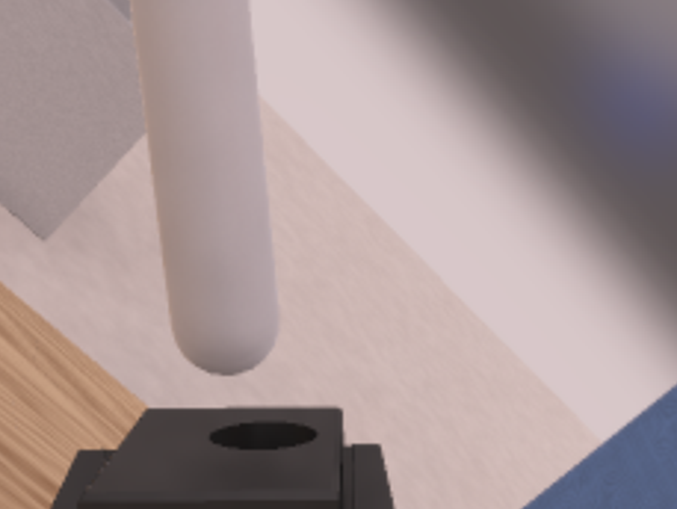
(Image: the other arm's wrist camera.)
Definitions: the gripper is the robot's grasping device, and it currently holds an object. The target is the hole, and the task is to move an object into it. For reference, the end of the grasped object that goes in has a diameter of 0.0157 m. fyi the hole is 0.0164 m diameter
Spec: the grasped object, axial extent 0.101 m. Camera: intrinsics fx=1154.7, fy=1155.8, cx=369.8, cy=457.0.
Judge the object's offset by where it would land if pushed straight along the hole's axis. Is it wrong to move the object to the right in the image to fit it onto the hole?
No

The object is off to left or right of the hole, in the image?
Left

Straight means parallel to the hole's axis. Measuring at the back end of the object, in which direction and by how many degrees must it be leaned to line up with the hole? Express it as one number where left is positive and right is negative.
-3.8°
